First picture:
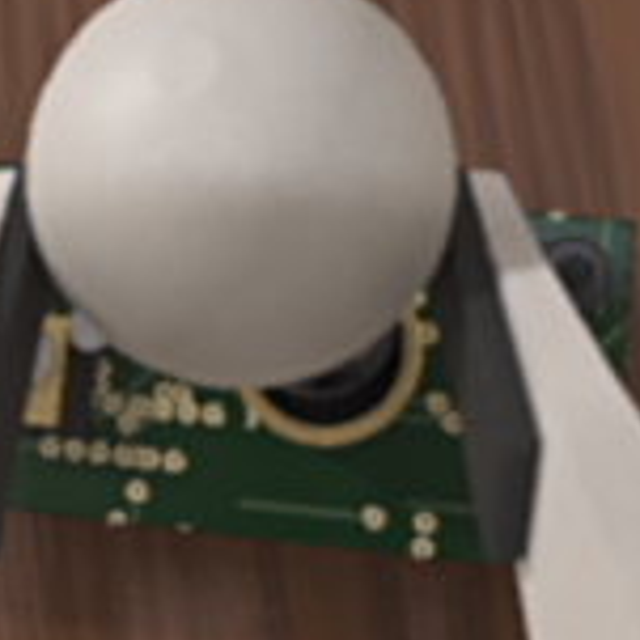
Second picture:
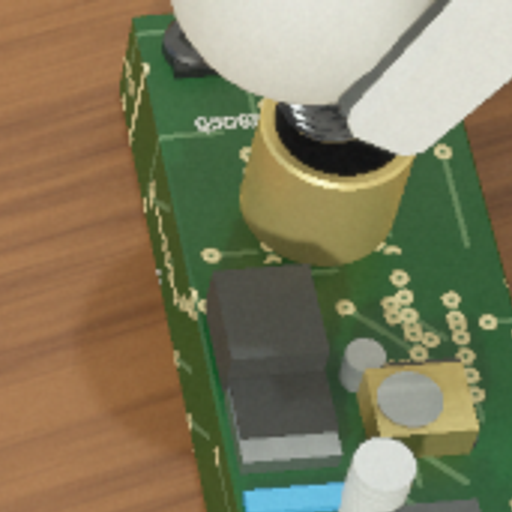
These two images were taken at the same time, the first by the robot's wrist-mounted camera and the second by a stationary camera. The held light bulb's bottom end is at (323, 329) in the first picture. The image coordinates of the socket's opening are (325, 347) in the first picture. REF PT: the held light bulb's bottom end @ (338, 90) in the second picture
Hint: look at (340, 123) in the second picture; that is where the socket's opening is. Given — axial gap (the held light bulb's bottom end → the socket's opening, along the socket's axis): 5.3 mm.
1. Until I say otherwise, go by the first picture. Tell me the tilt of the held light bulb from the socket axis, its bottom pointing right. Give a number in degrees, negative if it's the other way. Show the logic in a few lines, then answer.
Bottom at (323, 329)
30 mm back along its center line: (232, 156)
If it were straight, that would be at (301, 300)
The difference has a component of 70.6 px left
At about 16.37 px/mm, that's 70.6 / 16.37 = 4.3 mm
Its upper end leans asin(4.3 / 30) = 8° that way, so its bottom points right
So: +8

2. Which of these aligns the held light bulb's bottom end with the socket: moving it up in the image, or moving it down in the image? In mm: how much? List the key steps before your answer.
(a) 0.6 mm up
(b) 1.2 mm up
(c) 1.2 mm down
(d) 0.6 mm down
Bottom at (323, 329), socket at (325, 347)
Gap along the axis ≈ 5.3 mm
Pushed straight in, it lands at (326, 333)
Its miss has a component of 14.3 px up in the image
Scale that way ≈ 12.1 px/mm
Offset = 14.3 / 12.1 = 1.2 mm
So: c

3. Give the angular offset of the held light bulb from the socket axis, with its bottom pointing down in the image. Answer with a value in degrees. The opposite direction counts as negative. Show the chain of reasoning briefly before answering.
Bottom at (323, 329)
30 mm back along its center line: (232, 156)
If it were straight, that would be at (301, 300)
The difference has a component of 148.2 px up in the image
At about 16.29 px/mm, that's 148.2 / 16.29 = 9.1 mm
Its upper end leans asin(9.1 / 30) = 18° that way, so its bottom points down in the image
So: +18
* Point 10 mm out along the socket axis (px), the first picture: (319, 341)
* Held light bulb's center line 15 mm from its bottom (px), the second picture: (326, 18)
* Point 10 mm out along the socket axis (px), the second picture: (359, 57)
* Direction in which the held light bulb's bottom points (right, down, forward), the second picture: [0.26, 0.27, 0.93]
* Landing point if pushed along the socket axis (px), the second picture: (328, 124)
